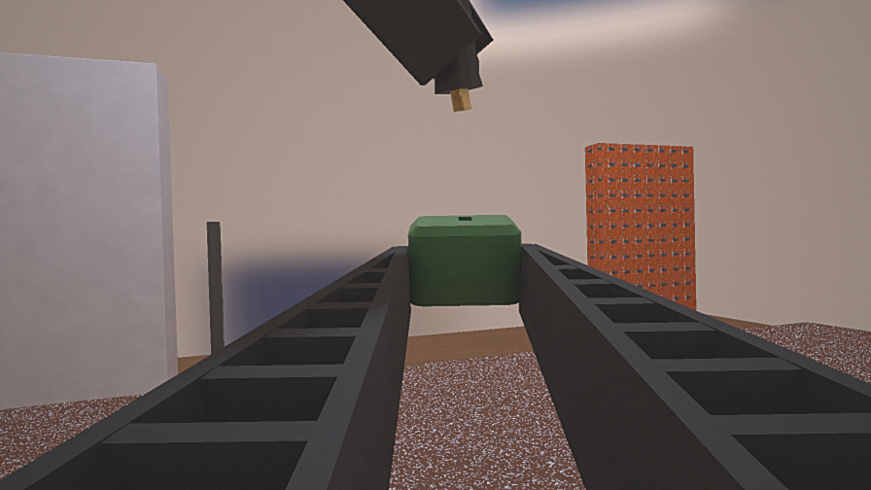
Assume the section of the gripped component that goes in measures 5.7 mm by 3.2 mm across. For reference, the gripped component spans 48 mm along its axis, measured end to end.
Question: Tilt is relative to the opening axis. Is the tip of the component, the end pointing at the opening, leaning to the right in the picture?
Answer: Yes
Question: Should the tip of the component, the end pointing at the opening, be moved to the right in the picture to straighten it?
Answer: No
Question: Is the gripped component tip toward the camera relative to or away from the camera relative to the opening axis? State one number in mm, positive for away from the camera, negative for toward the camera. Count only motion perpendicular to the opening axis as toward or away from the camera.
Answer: 3
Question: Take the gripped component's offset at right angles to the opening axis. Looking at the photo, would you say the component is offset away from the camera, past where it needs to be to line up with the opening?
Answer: Yes
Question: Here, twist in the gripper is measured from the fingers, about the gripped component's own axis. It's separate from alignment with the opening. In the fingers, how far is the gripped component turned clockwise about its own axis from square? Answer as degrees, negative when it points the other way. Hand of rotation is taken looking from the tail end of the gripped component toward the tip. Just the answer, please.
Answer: 10
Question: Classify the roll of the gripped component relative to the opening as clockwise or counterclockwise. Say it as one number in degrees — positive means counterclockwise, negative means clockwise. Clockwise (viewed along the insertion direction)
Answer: -25
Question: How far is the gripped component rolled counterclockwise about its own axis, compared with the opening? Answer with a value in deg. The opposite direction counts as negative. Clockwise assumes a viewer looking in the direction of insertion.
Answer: -25
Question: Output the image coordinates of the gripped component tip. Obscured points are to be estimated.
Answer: (462, 110)
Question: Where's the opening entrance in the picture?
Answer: (465, 218)
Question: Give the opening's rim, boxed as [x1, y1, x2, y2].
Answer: [458, 216, 472, 221]
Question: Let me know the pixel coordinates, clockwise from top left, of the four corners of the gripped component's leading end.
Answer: (452, 112), (464, 109), (472, 109), (461, 111)
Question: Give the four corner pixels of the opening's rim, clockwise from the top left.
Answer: (458, 216), (471, 216), (472, 220), (458, 221)
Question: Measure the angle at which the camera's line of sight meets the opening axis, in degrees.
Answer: 79
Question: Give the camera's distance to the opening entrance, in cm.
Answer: 13.1 cm
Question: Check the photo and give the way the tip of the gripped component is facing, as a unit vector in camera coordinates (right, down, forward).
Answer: [0.18, 0.96, 0.20]
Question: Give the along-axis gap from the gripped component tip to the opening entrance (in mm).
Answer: 27
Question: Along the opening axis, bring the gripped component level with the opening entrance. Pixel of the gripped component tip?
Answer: (463, 216)
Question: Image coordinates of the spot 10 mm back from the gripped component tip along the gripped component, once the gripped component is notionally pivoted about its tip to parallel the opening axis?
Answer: (462, 68)
